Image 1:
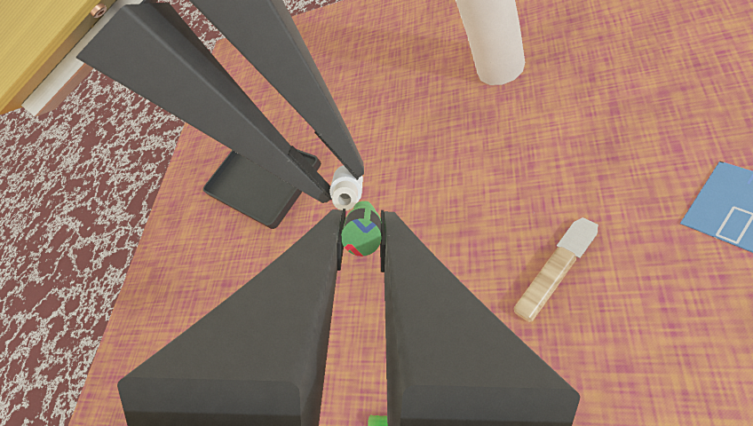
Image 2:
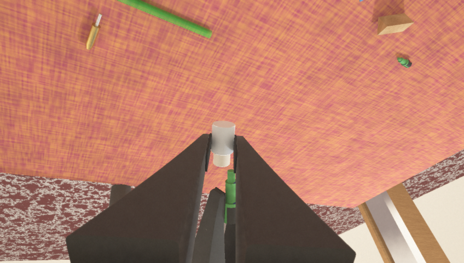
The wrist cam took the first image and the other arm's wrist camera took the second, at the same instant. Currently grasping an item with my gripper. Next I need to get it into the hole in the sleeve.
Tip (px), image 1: (365, 206)
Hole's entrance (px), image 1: (344, 199)
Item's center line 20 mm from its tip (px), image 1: (363, 224)
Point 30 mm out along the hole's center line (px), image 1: (338, 234)
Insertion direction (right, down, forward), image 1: [-0.01, -0.40, 0.91]
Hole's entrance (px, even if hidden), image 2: (221, 163)
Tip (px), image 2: (231, 170)
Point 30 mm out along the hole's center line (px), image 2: (218, 207)
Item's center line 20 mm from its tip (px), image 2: (231, 200)
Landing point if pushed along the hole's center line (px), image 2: (232, 160)
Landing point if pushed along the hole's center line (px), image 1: (365, 200)
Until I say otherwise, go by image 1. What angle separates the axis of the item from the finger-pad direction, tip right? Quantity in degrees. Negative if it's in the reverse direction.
1.5
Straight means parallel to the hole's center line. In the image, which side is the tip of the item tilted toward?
Right
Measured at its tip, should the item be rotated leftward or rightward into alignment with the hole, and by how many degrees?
Leftward, 1.9°
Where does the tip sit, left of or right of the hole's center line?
Right
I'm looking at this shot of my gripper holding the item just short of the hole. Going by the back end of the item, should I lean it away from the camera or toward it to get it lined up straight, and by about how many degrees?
Away from the camera, 6.4°
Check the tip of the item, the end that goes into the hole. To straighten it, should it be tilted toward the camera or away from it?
Toward the camera
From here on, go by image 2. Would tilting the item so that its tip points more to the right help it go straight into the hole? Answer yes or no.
yes
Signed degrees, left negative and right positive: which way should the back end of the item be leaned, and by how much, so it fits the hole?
-3.3°
